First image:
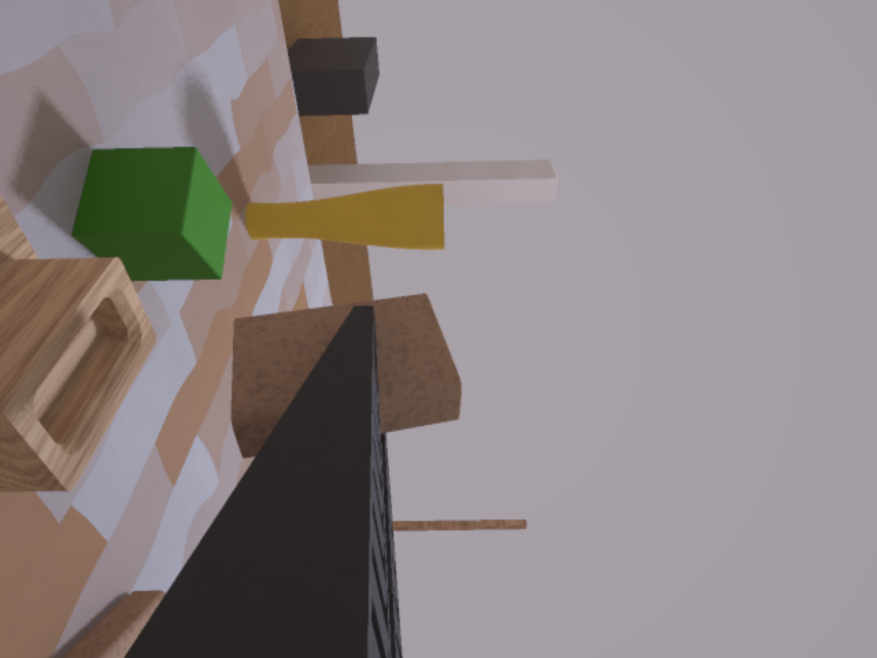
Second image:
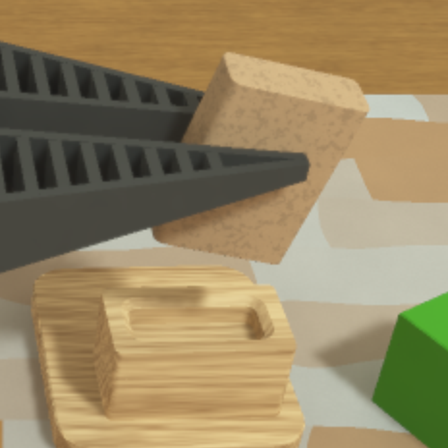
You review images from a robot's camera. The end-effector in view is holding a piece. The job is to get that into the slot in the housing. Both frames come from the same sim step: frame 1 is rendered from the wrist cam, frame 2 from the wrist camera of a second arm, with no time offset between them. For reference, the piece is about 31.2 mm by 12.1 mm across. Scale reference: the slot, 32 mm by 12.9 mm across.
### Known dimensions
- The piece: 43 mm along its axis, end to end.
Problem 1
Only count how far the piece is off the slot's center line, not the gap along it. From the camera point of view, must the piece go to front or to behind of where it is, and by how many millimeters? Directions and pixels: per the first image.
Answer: To front, 2.5 mm
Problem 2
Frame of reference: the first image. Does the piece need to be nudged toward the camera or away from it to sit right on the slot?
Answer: Toward it
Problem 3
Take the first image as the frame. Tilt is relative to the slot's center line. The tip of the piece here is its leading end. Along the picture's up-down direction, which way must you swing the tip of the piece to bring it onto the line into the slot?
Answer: Upward
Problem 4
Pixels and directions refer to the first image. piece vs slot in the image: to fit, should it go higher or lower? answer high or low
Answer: high
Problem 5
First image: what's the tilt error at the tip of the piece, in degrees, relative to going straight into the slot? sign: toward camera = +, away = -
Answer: +12°
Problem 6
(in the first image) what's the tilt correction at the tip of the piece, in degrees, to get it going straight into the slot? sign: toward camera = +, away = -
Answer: -12°
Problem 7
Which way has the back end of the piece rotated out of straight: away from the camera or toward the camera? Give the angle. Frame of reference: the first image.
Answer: Away from the camera, 12°
